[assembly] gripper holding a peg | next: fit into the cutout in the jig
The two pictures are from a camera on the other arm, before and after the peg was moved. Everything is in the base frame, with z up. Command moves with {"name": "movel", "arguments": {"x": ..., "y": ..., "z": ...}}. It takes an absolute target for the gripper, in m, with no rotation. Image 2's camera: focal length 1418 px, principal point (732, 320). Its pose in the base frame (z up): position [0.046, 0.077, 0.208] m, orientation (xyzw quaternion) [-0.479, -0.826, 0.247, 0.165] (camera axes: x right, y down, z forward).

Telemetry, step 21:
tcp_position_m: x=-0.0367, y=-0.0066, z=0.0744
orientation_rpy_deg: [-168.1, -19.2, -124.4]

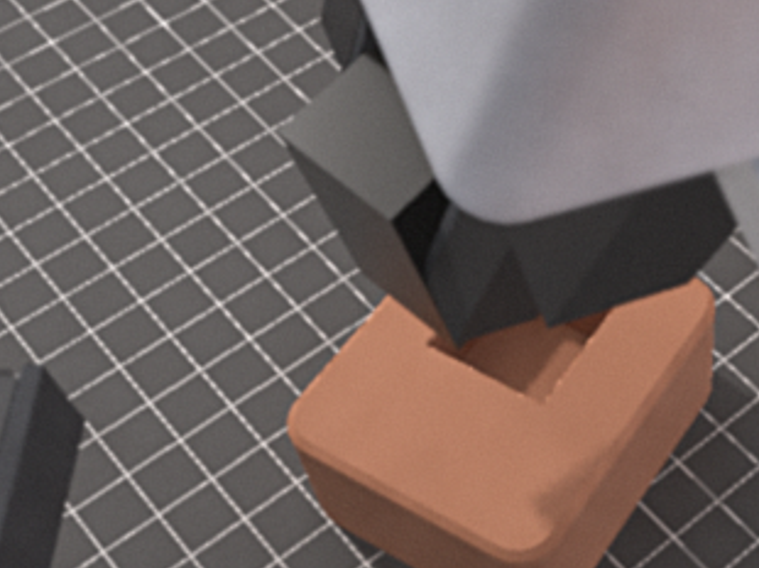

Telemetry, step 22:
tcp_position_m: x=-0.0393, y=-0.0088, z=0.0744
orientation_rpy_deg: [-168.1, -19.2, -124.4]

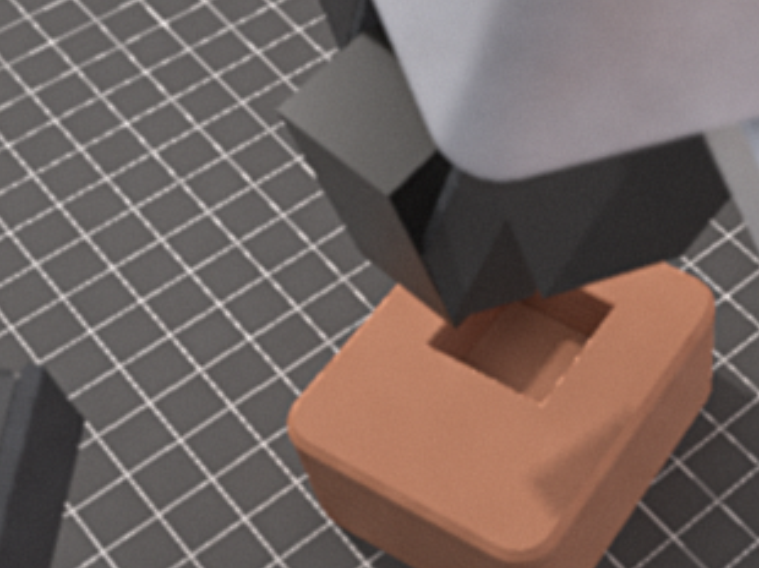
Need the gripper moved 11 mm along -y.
{"name": "movel", "arguments": {"x": -0.0393, "y": -0.0198, "z": 0.0744}}
